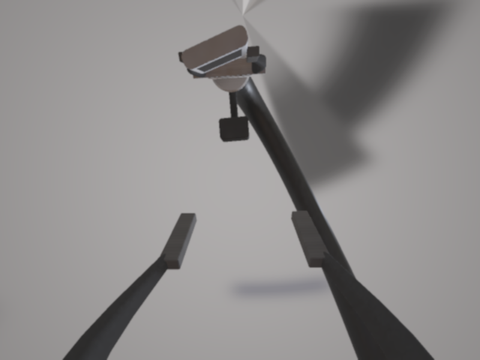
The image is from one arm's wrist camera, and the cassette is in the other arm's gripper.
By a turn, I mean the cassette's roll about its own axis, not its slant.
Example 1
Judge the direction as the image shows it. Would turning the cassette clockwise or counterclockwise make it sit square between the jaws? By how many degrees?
clockwise, 17°

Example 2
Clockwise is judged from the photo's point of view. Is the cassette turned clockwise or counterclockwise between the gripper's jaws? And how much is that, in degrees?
counterclockwise, 17°
